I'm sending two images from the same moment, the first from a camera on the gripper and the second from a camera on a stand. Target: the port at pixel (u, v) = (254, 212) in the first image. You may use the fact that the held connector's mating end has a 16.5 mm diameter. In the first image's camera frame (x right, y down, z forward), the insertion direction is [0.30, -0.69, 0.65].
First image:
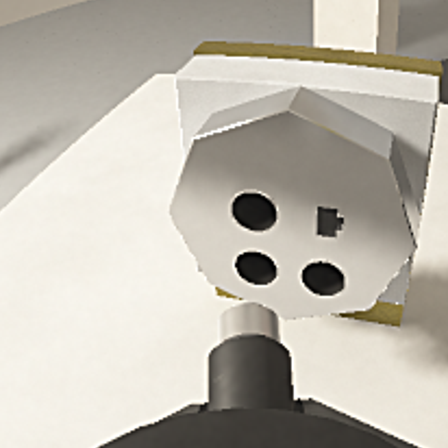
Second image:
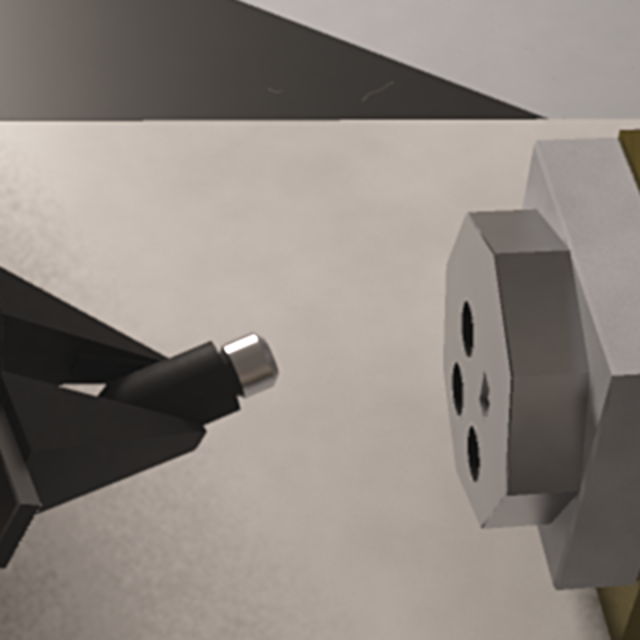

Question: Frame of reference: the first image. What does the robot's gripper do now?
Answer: Swing the held connector's back end 20 deg left and 4 deg closer to the camera, pivoting on its tip. Shift the held connector 11.1 mm left and 13.5 mm farther from the camera. Then slide it straight in.
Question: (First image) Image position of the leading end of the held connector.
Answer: (247, 314)
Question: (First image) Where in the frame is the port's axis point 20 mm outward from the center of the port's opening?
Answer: (238, 244)
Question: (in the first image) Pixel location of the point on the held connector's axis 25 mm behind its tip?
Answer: (250, 397)
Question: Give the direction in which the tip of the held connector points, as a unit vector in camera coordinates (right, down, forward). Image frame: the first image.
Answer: [-0.01, -0.83, 0.56]
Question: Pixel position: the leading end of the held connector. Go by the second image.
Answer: (270, 356)
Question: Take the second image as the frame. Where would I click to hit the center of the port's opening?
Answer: (467, 329)
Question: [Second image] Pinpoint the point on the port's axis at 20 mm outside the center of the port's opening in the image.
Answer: (401, 332)
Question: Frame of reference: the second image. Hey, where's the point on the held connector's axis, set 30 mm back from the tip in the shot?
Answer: (172, 397)
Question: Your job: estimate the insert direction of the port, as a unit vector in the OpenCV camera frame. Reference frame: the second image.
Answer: [0.99, -0.06, 0.13]
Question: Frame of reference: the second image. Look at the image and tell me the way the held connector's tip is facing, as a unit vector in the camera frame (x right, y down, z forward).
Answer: [0.90, -0.39, 0.18]
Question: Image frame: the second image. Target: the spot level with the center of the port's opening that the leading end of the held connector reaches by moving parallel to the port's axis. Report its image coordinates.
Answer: (480, 344)
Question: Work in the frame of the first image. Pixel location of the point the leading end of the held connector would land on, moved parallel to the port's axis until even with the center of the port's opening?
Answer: (295, 196)
